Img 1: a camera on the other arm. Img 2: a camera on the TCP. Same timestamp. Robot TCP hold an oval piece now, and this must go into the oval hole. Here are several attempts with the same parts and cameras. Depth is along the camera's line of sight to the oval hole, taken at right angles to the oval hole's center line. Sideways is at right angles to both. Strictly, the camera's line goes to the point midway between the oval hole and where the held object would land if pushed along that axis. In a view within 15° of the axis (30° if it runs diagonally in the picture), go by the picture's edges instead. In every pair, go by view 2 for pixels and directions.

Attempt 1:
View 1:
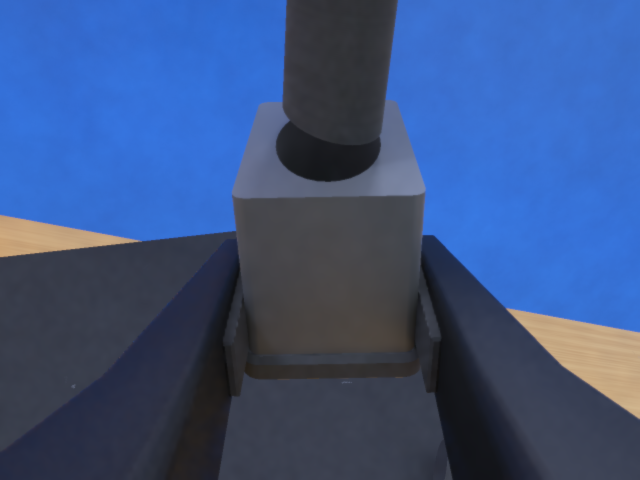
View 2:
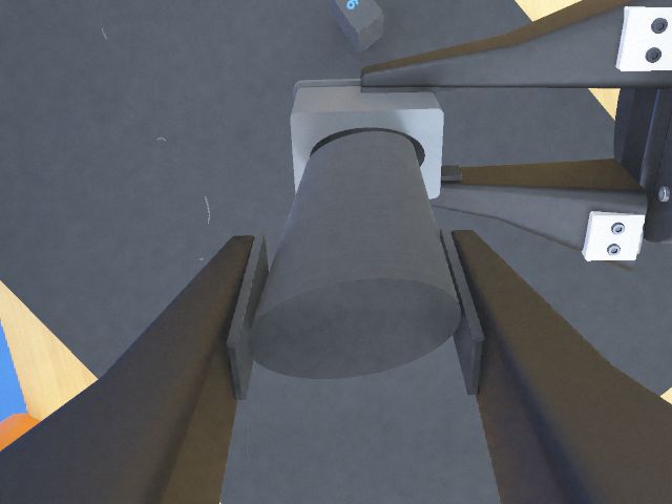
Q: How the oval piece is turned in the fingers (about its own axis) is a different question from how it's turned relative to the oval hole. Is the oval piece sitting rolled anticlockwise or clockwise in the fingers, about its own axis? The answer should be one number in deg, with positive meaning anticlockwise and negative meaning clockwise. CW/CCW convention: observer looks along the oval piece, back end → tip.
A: 11

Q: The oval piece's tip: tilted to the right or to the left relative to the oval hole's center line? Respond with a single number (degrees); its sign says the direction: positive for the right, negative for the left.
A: 1

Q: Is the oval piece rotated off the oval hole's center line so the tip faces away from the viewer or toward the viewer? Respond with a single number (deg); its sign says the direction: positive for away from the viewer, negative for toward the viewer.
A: 6

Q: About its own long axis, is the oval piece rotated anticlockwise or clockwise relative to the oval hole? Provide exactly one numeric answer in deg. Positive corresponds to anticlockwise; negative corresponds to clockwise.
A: 11

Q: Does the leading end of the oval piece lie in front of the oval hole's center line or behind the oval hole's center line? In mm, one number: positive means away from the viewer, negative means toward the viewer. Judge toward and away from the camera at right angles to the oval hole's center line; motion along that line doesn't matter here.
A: -1

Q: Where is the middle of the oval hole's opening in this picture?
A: [367, 157]

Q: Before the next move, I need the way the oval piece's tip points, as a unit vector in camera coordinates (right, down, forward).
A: [0.03, -0.40, 0.91]

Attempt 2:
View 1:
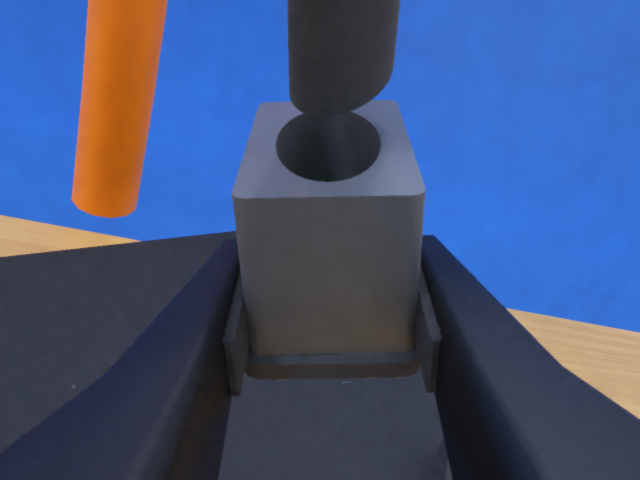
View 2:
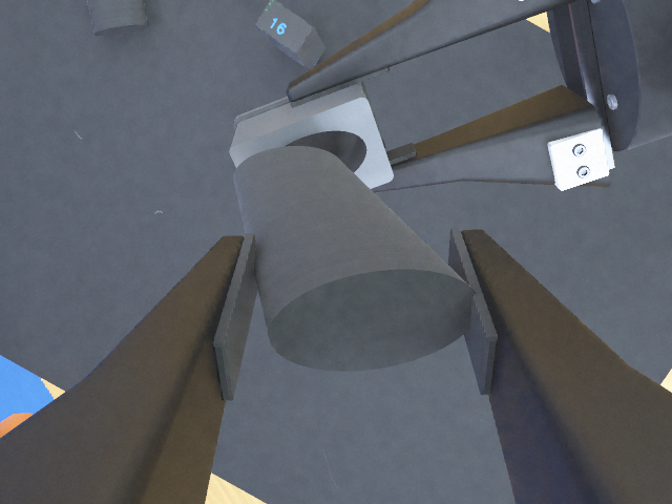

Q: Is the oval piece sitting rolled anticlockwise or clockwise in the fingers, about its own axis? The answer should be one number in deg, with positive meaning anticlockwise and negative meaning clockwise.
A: 1

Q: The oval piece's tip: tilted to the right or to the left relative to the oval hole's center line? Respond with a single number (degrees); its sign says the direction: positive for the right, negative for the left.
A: -8

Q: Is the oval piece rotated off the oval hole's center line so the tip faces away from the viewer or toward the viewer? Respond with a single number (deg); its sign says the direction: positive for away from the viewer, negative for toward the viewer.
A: 6

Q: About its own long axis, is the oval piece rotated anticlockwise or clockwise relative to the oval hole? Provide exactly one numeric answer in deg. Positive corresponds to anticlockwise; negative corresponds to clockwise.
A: -18

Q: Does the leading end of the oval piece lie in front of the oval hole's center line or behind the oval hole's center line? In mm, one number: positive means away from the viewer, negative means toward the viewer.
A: -1

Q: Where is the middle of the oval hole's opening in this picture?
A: [313, 164]

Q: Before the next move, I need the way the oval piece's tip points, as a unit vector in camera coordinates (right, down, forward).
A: [-0.22, -0.35, 0.91]

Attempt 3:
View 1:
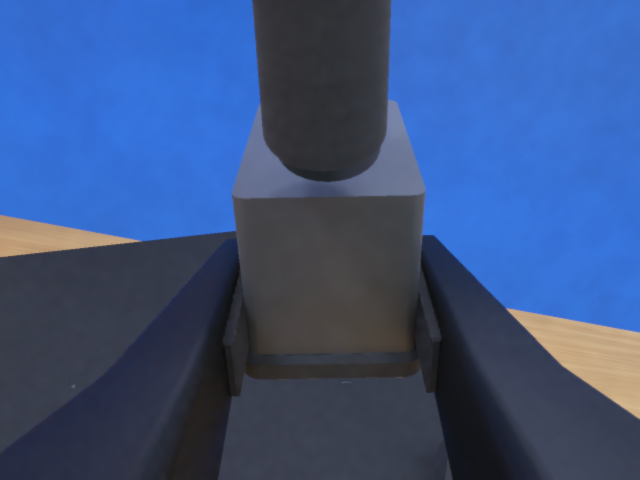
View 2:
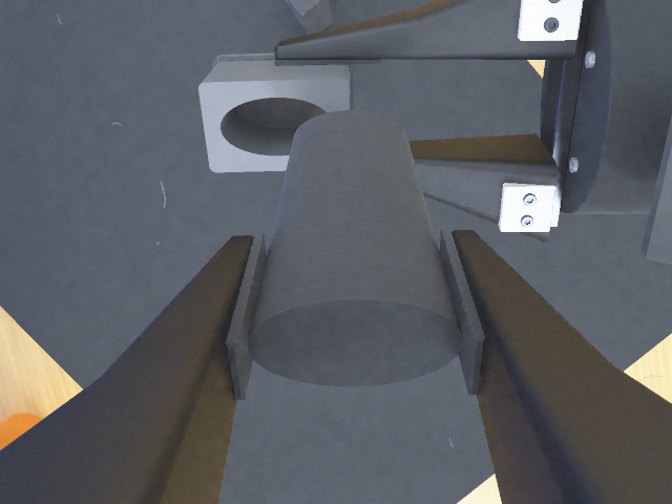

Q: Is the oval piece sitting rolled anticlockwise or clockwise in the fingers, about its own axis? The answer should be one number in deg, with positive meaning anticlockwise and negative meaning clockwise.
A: 0

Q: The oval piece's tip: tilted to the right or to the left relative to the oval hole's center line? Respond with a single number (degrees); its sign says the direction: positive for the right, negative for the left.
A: 0

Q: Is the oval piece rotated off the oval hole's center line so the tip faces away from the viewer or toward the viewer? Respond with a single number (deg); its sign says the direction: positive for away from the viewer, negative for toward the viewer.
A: 0

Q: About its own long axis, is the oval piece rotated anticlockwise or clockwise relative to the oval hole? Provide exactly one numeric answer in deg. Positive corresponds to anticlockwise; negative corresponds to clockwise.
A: 0

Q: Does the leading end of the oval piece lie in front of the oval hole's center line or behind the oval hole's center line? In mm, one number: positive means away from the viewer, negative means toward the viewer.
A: -4

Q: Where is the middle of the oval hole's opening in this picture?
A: [277, 127]

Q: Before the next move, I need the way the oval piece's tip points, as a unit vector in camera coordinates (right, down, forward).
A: [0.00, -0.49, 0.87]

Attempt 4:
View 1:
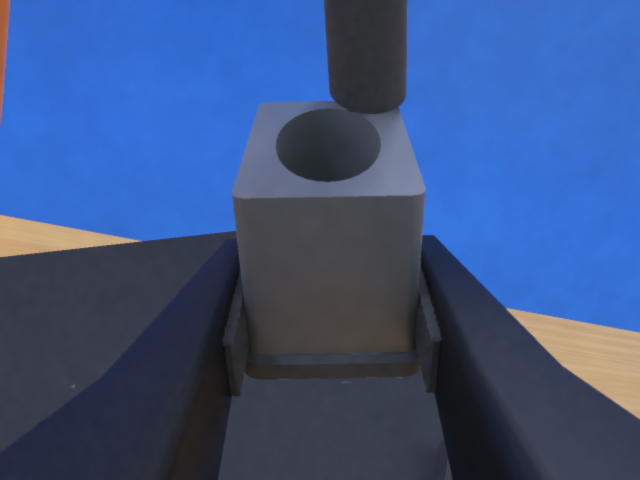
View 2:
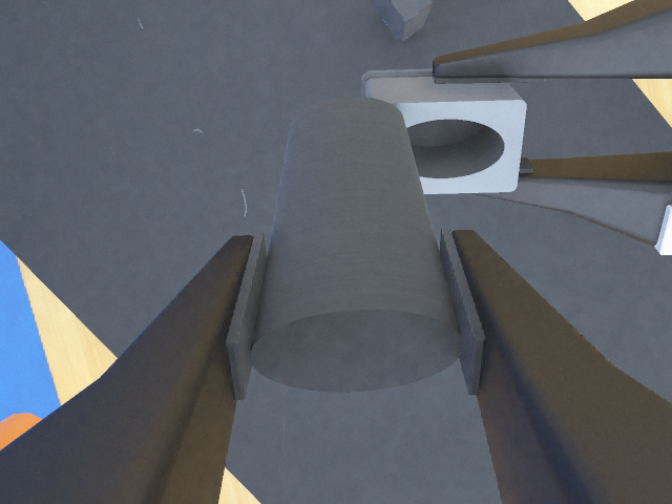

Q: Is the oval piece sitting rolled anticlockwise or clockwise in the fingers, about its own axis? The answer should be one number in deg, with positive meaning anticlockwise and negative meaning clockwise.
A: 3

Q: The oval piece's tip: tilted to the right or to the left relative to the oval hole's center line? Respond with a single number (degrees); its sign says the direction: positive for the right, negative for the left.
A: 0

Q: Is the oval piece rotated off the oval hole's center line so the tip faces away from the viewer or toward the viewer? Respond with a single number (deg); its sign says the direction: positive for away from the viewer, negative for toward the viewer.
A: -3

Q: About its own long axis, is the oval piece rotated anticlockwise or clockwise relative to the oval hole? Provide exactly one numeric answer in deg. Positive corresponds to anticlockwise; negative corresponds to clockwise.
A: 3

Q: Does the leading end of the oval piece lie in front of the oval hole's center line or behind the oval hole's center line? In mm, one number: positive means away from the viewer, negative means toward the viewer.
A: -15

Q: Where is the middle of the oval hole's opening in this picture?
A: [445, 149]

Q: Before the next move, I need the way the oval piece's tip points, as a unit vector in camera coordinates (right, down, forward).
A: [-0.01, -0.54, 0.84]

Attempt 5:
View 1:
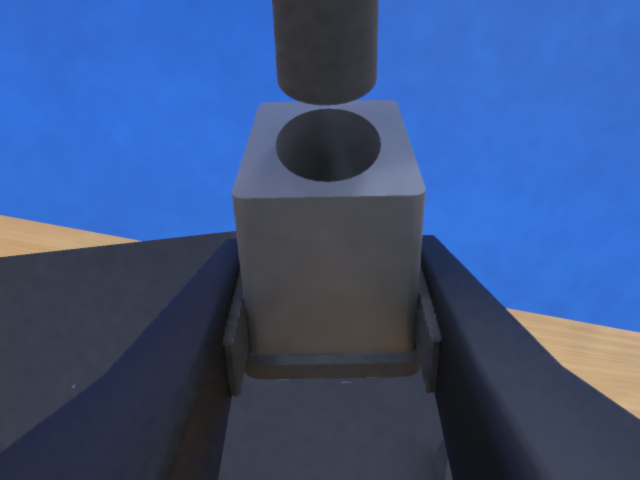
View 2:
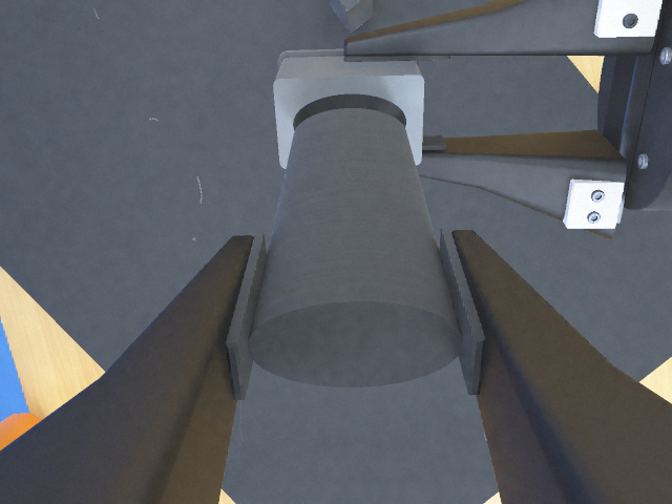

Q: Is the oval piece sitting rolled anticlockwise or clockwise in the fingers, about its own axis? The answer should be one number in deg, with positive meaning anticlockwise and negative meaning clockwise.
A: 0

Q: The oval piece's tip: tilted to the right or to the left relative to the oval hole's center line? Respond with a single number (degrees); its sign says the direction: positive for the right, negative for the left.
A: 0

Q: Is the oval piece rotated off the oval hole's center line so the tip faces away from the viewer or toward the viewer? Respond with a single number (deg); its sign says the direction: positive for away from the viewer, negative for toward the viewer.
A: 0

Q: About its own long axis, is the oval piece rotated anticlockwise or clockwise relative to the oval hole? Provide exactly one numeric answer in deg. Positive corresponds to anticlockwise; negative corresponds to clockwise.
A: 0

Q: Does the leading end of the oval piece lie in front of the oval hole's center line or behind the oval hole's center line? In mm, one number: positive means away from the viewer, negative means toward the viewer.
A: 0

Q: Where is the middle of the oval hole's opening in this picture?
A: [349, 123]

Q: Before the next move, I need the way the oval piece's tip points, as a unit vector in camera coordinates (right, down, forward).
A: [0.00, -0.50, 0.87]

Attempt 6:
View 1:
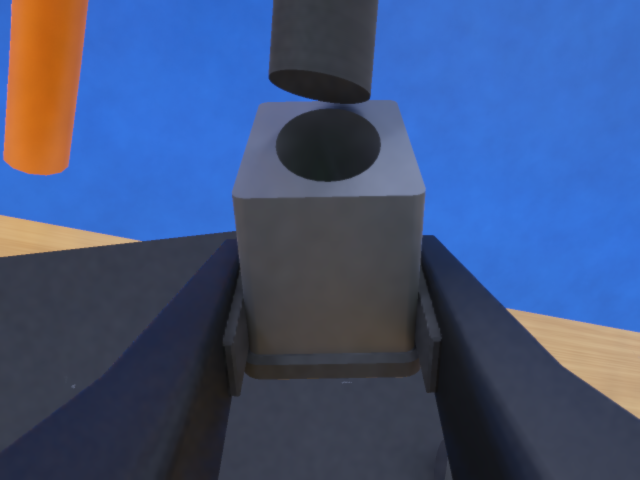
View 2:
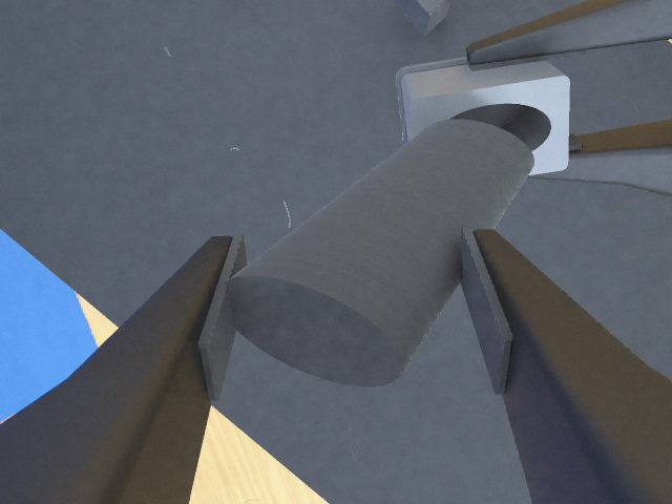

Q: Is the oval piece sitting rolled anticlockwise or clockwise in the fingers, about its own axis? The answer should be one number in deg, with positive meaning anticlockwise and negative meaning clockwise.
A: -9

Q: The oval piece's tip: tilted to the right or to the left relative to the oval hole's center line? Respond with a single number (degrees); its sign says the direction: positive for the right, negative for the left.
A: 20

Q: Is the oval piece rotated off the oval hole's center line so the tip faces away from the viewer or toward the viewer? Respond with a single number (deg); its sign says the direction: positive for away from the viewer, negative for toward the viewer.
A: 17

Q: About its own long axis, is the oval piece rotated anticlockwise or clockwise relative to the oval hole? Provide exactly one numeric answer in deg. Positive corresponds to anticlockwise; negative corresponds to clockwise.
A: -15

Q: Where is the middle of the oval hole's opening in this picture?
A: [490, 135]

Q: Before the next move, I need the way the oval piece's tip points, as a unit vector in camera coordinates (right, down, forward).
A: [0.44, -0.42, 0.79]
